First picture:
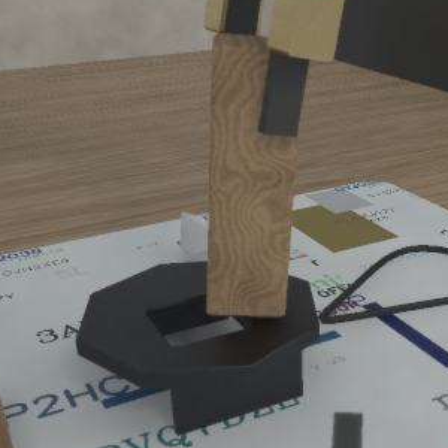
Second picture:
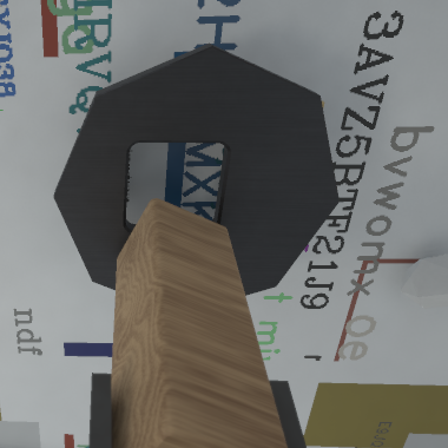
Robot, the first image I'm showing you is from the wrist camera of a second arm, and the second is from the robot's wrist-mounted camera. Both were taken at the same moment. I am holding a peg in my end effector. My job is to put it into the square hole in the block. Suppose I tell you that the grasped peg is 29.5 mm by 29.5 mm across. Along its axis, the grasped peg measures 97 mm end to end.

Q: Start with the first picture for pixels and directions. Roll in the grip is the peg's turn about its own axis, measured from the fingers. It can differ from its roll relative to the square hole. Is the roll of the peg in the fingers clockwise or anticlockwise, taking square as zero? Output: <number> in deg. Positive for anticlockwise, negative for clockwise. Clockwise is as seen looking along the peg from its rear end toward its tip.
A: -23.0

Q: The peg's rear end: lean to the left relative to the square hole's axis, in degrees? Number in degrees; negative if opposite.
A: -5.2

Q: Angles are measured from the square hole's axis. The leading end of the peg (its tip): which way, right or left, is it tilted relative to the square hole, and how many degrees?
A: Left, 5.2°

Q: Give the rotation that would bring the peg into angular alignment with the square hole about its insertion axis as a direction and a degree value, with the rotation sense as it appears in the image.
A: anticlockwise 23.1 deg

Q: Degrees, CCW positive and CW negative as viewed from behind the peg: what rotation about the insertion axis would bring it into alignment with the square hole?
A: 23.1°

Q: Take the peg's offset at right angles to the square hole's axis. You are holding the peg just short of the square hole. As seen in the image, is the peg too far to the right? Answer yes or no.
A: Yes

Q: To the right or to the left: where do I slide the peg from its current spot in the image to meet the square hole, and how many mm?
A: To the left, 18.2 mm

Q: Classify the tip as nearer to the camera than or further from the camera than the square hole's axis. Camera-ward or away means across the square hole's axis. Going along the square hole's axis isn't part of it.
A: Further

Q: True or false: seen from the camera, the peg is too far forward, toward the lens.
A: False
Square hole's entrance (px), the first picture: (198, 317)
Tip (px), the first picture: (245, 300)
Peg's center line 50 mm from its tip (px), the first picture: (250, 176)
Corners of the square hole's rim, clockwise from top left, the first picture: (144, 309), (221, 291), (254, 324), (172, 346)
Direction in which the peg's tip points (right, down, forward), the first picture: [-0.08, 0.90, 0.43]
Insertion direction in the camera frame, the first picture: [0.01, 0.90, 0.44]
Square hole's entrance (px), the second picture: (174, 190)
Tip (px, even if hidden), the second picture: (170, 244)
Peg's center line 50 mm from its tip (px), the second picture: (180, 339)
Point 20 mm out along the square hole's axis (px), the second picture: (181, 214)
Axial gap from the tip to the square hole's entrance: 2.2 mm
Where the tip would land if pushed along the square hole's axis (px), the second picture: (169, 241)
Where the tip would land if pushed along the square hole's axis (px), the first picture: (245, 305)

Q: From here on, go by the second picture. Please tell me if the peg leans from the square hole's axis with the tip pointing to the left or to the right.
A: Right

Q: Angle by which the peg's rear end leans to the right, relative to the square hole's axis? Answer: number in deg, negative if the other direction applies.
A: -3.2

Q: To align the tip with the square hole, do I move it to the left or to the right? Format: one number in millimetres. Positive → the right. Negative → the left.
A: 5.6

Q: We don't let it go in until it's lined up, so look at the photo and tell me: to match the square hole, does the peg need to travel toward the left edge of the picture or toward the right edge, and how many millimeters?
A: Toward the right edge, 5.6 mm
